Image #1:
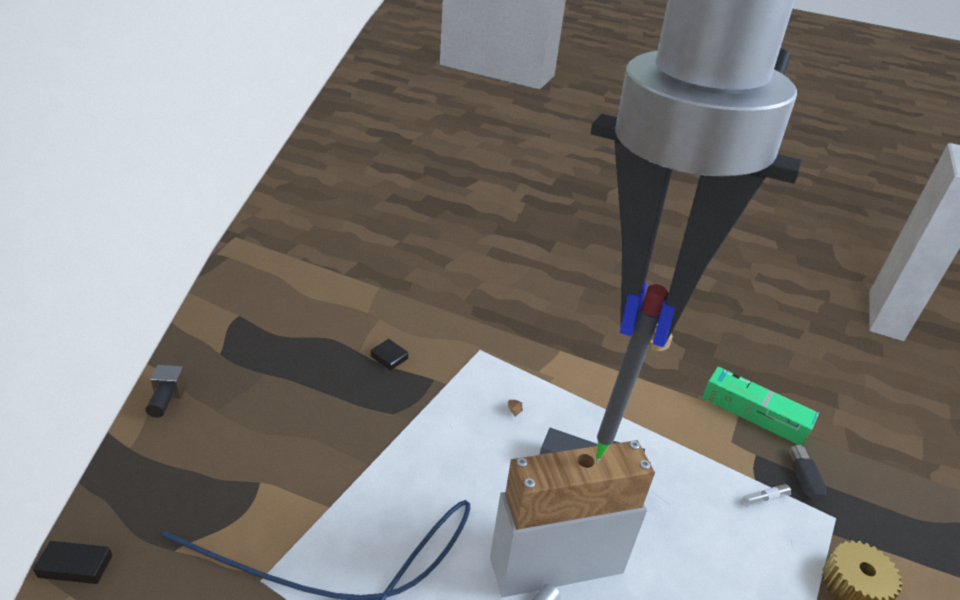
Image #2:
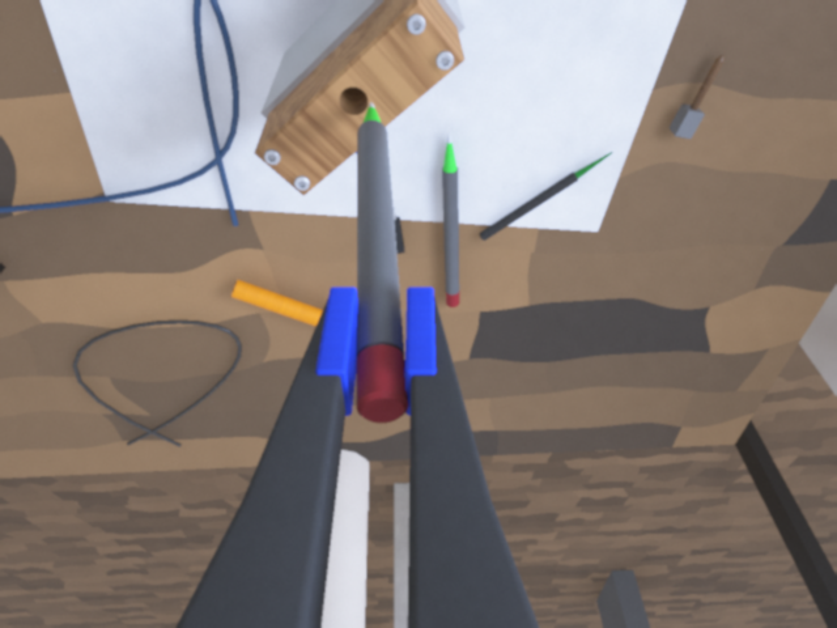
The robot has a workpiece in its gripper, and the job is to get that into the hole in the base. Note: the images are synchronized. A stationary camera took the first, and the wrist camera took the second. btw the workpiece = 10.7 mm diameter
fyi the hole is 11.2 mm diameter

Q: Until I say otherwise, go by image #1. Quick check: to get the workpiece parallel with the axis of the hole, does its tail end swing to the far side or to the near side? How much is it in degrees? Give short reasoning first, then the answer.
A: If it were straight, the workpiece would be seen about 41° from end-on
It's seen about 40° from end-on
Its tail end leans 41 - 40 = 1° to the near side, so its leading end points to the far side
Final answer: far side, 1 degree

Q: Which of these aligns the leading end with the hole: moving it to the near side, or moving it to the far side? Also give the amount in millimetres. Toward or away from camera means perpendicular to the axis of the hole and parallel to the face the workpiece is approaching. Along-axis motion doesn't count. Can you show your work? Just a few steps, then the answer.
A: Image #1: leading end at (596, 463), hole at (585, 460)
Image #2: leading end at (371, 103), hole at (353, 101)
Let g be the gap along the axis, d the offset away from image #1's camera, and s the offset to the right in image #1
s ≈ 6.7 mm
In image #1 it looks 0.5 mm out along the axis: 0.66 g + 0.75 d - 0.01 s = 0.5
In image #2 it looks -0.3 mm out along the axis: 0.4 g - 0.87 d - 0.29 s = -0.3
Solving: g = 2.0 mm, d = -1.0 mm
Final answer: far side, 1.0 mm

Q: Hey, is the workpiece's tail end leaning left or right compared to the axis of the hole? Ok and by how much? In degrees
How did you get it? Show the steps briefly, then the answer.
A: Leading end at (596, 463)
50 mm back along its center line: (614, 411)
If it were straight, that would be at (611, 409)
The difference has a component of 3.7 px right
At about 1.73 px/mm, that's 3.7 / 1.73 = 2.1 mm
Its tail end leans asin(2.1 / 50) = 2° that way, so its leading end points left
Final answer: right, 2 degrees
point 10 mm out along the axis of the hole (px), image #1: (588, 450)
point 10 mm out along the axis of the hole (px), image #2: (352, 112)
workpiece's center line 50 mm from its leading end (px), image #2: (373, 171)
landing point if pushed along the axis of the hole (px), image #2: (371, 101)
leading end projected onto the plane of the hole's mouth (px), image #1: (595, 465)

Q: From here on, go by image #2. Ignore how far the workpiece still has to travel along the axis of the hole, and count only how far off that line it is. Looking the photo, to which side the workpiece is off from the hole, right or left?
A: Right

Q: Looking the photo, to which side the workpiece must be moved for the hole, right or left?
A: Left
